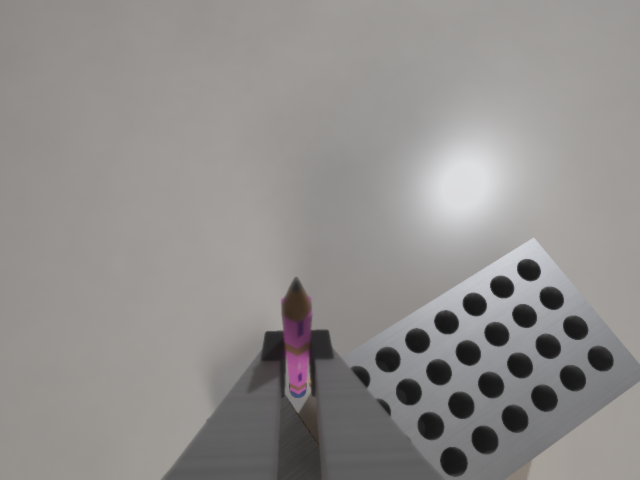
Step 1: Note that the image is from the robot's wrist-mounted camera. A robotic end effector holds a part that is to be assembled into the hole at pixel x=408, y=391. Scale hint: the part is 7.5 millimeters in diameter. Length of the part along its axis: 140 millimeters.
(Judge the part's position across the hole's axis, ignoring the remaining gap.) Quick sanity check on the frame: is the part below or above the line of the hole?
Above
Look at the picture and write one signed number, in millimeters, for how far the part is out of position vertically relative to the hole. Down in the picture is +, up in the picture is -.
-0.9 mm
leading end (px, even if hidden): [298, 389]
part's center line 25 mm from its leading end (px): [297, 380]
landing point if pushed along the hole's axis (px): [298, 390]
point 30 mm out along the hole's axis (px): [420, 384]
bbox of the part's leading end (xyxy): [291, 383, 304, 396]
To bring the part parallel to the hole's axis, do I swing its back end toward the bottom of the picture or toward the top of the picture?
down
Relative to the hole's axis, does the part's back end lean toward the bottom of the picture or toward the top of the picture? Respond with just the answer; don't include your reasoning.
up
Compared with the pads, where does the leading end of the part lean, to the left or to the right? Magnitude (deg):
0.0°
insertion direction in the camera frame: [0.01, 0.38, 0.93]
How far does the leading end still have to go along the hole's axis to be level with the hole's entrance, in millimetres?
Can't tell exactly from nearly end-on: about 0 to 17 mm. A side view would settle it.
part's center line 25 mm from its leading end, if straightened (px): [294, 383]
